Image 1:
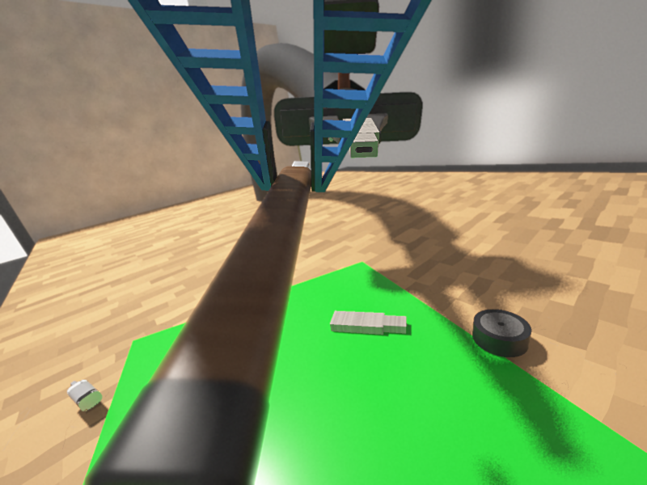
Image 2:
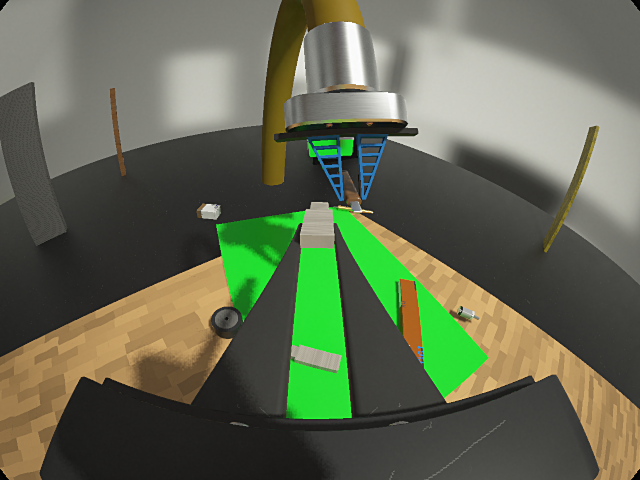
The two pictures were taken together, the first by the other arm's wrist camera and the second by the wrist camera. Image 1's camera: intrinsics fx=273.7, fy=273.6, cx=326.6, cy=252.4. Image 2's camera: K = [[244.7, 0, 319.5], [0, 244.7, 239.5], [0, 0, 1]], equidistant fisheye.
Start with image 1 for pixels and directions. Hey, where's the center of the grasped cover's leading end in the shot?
(364, 149)
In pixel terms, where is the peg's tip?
(301, 163)
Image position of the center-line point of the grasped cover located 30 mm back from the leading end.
(360, 135)
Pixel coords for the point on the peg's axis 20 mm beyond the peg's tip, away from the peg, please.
(304, 155)
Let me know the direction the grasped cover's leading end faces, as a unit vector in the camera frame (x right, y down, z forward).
[-0.03, 0.57, -0.82]
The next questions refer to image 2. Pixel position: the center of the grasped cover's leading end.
(319, 206)
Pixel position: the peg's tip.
(357, 212)
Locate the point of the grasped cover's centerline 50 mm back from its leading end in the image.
(317, 232)
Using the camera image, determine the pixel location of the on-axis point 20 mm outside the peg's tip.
(361, 223)
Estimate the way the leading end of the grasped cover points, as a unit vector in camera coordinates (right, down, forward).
[0.02, -0.43, 0.90]
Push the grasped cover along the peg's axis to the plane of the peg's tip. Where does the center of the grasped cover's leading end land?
(319, 206)
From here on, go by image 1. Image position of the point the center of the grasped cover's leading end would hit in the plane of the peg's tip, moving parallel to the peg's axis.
(364, 149)
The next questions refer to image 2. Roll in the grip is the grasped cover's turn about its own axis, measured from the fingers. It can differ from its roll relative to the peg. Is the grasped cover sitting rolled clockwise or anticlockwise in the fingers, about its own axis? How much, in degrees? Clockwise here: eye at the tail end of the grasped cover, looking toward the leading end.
0°
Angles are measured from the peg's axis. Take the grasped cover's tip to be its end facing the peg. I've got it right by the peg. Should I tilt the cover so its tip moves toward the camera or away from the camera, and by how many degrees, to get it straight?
Tip toward the camera, 5°
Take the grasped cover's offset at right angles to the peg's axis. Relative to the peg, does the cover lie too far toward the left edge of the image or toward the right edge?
It lies too far toward the left edge.
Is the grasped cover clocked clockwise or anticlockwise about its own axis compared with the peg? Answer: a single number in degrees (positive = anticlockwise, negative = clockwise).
-4
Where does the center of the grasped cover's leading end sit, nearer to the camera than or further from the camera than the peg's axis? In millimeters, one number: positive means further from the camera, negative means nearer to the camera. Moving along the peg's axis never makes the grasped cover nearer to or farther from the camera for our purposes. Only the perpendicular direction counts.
-11.4
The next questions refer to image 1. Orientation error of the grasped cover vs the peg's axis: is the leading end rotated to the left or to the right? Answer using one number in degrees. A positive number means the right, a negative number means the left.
-1
